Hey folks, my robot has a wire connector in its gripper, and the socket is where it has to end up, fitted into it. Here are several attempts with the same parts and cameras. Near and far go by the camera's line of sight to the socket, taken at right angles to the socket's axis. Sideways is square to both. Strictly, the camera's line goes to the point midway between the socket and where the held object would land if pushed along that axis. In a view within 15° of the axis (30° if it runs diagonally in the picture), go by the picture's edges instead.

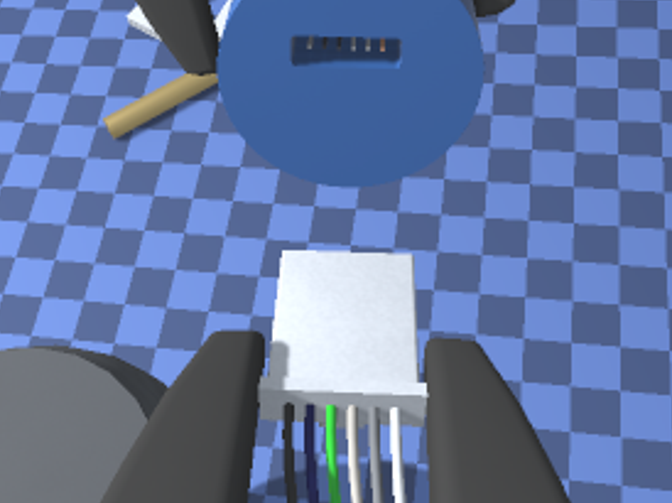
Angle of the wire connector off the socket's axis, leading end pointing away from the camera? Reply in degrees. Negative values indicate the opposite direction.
0

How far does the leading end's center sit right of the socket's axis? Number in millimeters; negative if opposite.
1.7

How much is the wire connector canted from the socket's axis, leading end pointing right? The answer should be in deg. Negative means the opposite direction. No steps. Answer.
0

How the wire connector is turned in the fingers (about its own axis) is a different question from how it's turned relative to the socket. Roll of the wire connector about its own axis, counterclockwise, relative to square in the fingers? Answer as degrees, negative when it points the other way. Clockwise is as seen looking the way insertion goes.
0
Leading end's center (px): (347, 264)
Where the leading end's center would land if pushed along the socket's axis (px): (354, 90)

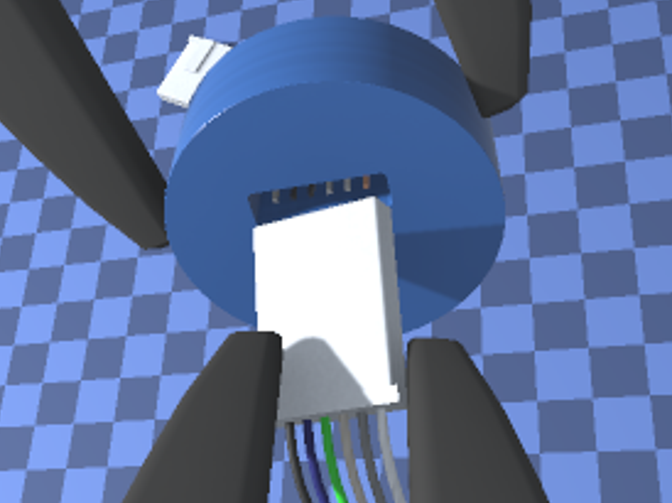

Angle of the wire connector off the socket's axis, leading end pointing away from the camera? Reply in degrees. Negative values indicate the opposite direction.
-28

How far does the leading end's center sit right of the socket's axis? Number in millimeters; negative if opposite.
0.3

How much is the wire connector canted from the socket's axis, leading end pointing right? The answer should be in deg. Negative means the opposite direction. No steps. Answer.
-7

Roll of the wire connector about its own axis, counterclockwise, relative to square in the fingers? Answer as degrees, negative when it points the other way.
27
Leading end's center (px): (320, 217)
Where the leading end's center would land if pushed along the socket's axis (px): (321, 200)

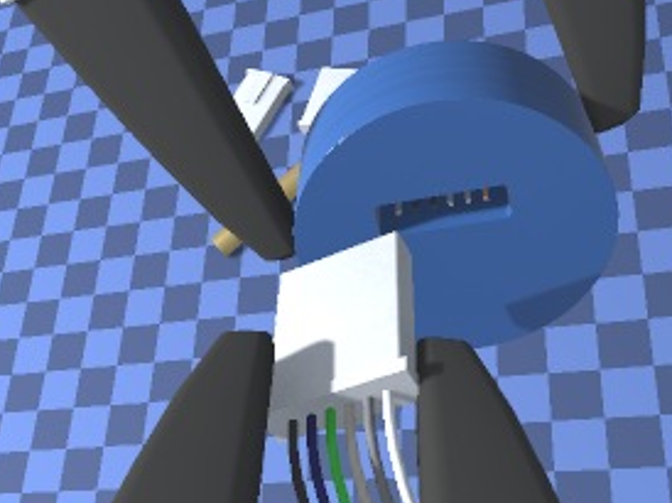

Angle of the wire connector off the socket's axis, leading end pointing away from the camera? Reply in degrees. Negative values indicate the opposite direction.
0

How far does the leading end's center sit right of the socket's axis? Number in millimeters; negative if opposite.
-13.7

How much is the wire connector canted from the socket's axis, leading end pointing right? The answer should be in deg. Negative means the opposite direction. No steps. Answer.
0

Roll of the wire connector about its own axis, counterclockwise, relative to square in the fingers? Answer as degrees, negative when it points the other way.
28
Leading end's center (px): (345, 264)
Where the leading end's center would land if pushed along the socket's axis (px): (346, 229)

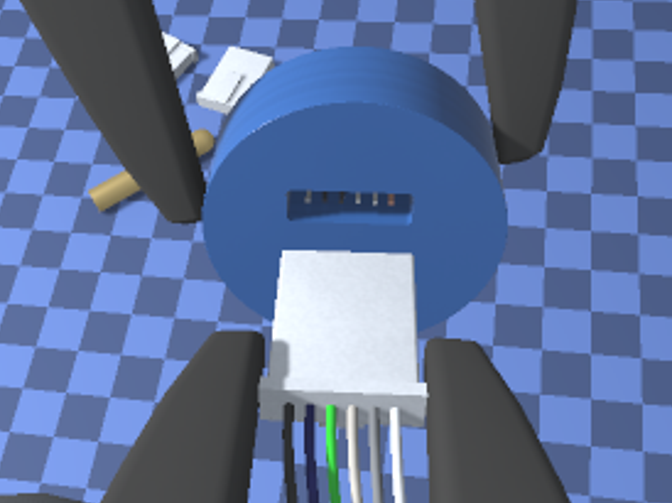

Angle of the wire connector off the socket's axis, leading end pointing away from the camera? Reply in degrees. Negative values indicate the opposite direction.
0

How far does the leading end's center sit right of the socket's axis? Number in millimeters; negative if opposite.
0.0

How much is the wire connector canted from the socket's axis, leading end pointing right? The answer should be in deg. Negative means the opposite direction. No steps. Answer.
0

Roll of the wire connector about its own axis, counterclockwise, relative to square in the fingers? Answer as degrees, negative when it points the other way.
0
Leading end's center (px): (347, 264)
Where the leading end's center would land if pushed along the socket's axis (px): (349, 207)

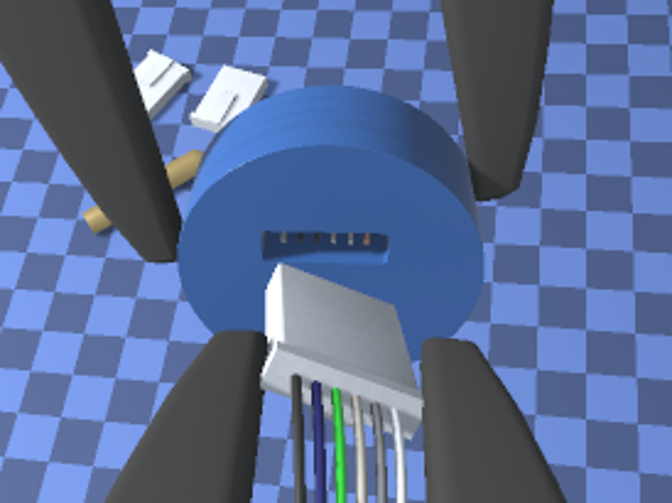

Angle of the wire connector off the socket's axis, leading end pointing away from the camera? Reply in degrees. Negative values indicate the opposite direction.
17

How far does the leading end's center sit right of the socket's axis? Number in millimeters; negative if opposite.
1.3

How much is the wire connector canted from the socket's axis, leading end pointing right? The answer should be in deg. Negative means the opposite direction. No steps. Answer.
-5

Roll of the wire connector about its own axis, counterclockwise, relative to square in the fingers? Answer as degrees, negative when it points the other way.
-22
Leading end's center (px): (330, 298)
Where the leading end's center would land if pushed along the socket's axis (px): (333, 255)

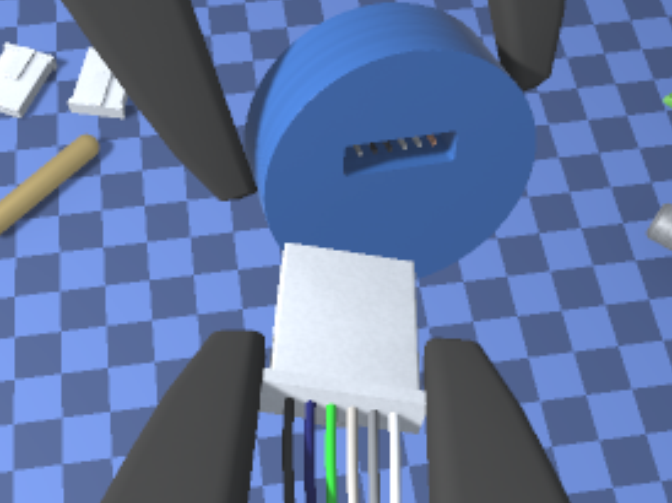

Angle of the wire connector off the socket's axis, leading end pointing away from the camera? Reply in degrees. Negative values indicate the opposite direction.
7

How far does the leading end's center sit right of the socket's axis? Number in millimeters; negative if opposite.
-14.3

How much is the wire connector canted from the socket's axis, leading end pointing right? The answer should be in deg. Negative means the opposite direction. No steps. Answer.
16

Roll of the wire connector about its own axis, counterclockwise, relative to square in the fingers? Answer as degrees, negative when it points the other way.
-9
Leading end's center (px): (347, 264)
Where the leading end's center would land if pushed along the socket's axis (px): (306, 169)

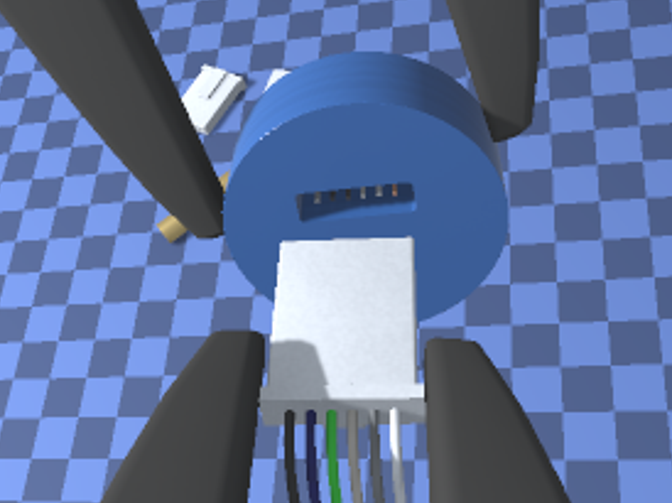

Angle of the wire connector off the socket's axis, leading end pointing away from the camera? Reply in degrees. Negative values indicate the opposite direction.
-8

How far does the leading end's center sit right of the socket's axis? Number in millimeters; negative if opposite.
-0.8

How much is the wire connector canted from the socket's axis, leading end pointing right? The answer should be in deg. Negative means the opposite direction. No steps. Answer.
0

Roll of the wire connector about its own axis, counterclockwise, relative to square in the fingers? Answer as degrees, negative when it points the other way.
6
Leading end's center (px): (348, 250)
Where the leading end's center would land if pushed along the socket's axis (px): (351, 161)

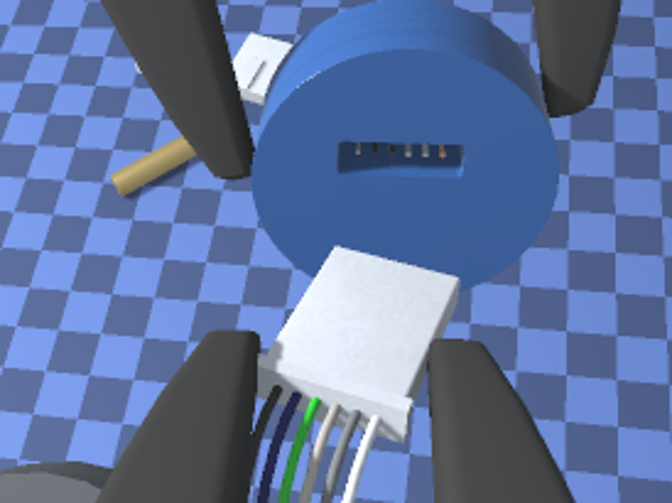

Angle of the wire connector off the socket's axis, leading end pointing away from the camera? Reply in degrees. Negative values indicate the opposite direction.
3

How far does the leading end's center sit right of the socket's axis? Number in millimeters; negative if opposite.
-1.2

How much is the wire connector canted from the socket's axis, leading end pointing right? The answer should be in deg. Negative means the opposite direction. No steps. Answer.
19

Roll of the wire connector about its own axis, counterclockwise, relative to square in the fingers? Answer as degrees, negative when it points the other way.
-1
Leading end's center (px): (395, 274)
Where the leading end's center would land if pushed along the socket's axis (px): (393, 194)
